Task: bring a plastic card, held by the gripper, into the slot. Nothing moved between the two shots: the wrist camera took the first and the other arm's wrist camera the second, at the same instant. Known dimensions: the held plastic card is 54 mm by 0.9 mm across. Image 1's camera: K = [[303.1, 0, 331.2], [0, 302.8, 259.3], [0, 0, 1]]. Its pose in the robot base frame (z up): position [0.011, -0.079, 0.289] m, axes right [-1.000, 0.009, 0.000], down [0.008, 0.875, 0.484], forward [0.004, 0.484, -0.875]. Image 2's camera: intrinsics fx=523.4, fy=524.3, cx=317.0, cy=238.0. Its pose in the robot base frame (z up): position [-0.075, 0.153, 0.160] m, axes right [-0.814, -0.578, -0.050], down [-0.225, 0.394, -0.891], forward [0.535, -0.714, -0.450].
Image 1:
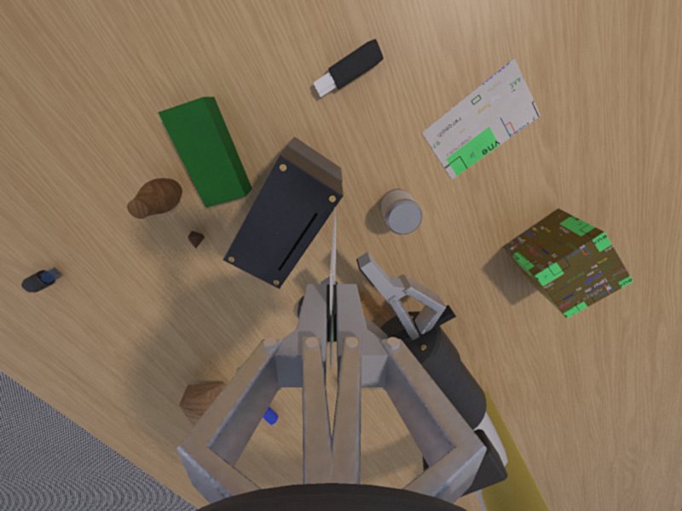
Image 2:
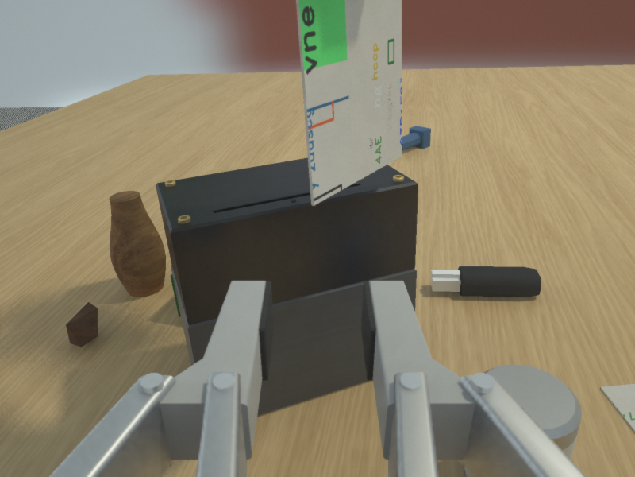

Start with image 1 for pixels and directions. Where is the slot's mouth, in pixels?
(297, 243)
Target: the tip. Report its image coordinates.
(335, 244)
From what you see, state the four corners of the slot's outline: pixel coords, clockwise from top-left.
(315, 212), (318, 214), (280, 271), (277, 269)
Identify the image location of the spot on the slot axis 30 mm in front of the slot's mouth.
(292, 263)
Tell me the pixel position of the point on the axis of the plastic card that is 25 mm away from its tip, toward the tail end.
(334, 261)
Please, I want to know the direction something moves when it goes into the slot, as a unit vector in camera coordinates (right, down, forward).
[0.00, -0.48, 0.88]
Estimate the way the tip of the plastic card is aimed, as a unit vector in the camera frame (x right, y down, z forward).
[0.03, -0.47, 0.88]
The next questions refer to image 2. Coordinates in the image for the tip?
(361, 178)
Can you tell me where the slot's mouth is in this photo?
(289, 197)
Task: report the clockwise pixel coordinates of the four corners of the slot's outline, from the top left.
(213, 210), (357, 183), (360, 185), (214, 212)
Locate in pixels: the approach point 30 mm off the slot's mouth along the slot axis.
(283, 114)
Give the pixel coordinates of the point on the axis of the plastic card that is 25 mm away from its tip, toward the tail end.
(359, 101)
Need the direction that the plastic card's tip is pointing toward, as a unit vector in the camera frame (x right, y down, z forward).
[0.07, 0.91, 0.42]
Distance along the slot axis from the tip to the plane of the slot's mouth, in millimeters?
10.6 mm
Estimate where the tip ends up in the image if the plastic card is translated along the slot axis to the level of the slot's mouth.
(361, 208)
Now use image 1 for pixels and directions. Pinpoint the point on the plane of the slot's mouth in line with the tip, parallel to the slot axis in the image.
(335, 238)
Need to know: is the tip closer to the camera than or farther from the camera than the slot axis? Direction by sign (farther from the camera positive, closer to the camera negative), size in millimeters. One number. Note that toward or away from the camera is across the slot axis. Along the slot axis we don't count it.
-7.5
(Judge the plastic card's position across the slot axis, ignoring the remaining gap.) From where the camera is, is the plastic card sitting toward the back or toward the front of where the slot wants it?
front
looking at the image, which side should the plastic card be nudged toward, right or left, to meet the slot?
left
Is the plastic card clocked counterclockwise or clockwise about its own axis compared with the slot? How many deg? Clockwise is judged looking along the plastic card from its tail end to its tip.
33° counterclockwise
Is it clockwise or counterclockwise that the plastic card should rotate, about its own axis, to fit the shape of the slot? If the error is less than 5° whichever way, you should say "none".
clockwise
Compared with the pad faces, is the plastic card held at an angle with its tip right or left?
right
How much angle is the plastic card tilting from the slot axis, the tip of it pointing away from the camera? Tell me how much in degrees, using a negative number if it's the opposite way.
1
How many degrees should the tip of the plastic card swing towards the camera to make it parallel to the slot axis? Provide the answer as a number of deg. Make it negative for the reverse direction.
1
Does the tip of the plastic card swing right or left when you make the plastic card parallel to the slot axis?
left
